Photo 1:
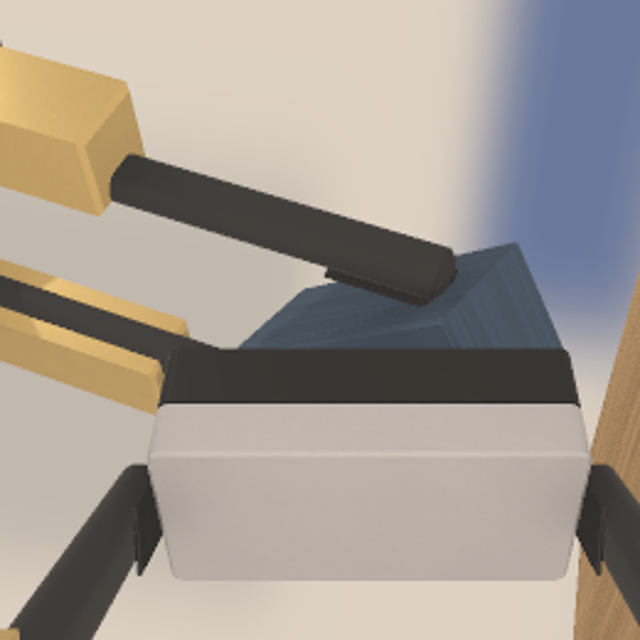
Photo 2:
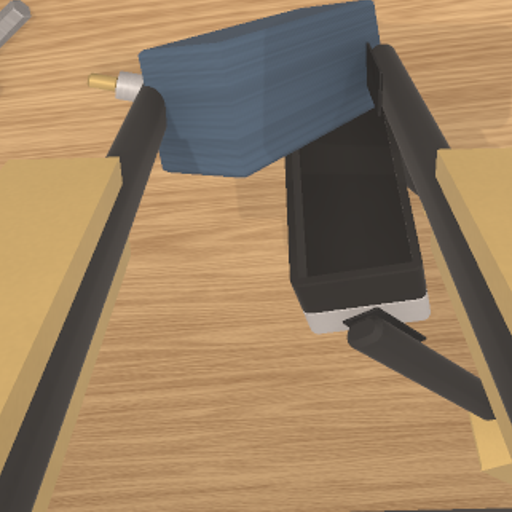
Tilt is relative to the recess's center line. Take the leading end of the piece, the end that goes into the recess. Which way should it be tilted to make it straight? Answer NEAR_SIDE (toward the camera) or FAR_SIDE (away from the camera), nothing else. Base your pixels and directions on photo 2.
FAR_SIDE
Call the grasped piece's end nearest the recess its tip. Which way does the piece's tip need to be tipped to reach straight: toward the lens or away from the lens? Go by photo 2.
Away from the lens, by 33°.
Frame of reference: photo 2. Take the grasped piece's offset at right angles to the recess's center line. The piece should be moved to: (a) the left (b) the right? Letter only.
b
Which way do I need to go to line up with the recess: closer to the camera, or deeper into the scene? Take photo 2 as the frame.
Deeper into the scene.
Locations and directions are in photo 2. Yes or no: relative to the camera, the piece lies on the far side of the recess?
No
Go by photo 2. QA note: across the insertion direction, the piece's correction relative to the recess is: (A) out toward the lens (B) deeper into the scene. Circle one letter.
B
